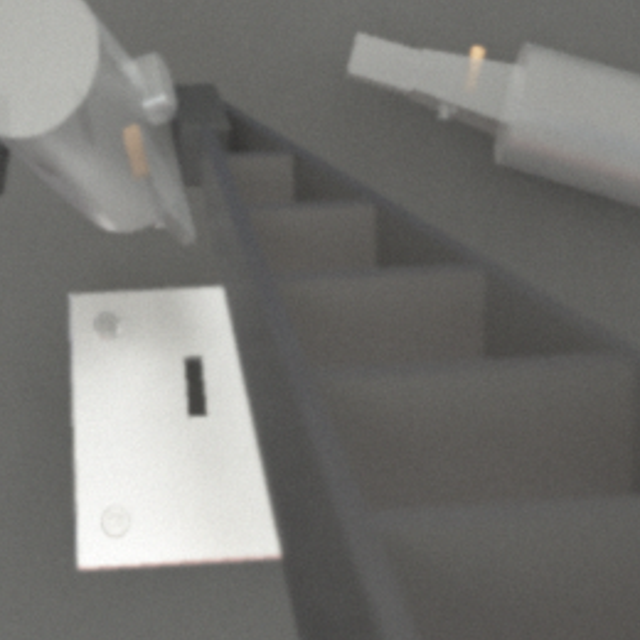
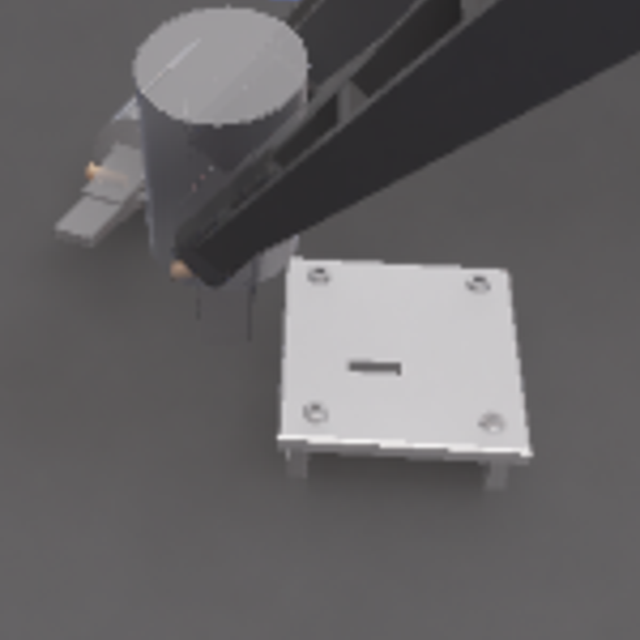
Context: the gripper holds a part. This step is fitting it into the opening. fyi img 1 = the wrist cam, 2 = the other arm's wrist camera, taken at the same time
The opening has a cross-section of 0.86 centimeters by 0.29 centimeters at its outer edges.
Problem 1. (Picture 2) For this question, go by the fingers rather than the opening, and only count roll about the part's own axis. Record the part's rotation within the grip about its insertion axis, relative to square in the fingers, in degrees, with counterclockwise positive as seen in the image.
+10°
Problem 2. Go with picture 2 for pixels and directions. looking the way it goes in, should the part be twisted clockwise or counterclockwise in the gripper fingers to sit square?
clockwise
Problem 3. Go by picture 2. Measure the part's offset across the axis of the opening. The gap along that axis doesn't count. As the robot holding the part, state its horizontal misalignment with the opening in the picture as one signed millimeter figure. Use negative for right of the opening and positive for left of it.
+24 mm
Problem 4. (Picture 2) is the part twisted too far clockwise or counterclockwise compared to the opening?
counterclockwise
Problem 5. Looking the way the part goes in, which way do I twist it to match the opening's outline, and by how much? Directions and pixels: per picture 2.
Clockwise, 10°
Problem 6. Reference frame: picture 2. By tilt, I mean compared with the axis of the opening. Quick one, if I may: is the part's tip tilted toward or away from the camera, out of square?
Away
